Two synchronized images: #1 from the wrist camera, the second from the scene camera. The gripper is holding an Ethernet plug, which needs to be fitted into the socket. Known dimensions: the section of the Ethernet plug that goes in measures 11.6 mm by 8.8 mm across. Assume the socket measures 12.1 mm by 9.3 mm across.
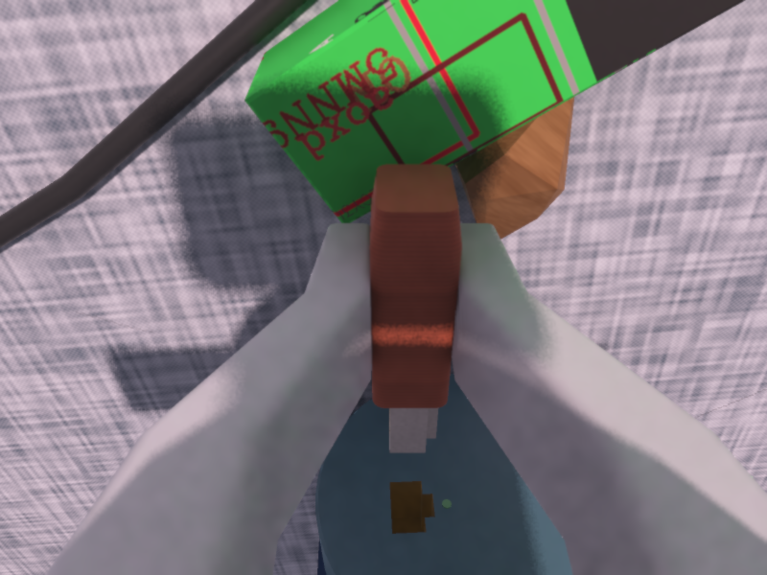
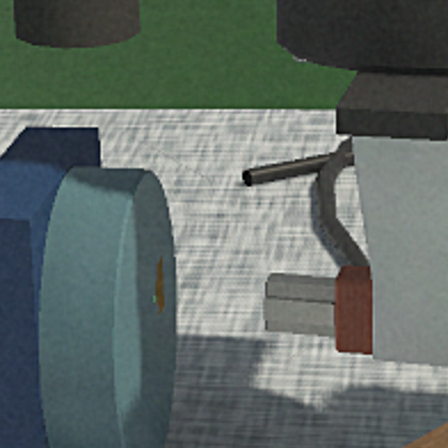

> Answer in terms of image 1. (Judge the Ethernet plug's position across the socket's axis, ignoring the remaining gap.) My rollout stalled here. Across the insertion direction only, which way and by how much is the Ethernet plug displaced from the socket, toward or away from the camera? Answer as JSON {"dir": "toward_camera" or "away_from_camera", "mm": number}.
{"dir": "away_from_camera", "mm": 2.3}
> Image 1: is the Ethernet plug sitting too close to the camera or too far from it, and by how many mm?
too far from the camera, 2.3 mm
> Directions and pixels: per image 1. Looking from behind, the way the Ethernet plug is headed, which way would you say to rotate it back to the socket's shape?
Counterclockwise.
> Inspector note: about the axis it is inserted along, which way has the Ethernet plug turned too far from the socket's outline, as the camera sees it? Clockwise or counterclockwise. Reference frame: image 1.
clockwise
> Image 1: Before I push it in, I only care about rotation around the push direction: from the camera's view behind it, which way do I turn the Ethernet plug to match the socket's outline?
Counterclockwise
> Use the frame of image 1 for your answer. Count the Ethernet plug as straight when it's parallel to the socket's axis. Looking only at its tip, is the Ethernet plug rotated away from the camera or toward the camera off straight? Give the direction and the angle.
Toward the camera, 1.8°
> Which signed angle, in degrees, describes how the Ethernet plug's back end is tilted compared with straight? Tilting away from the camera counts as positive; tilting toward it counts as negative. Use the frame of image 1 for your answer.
+1.8°
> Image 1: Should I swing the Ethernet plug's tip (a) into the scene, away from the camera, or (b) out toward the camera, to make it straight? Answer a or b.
a
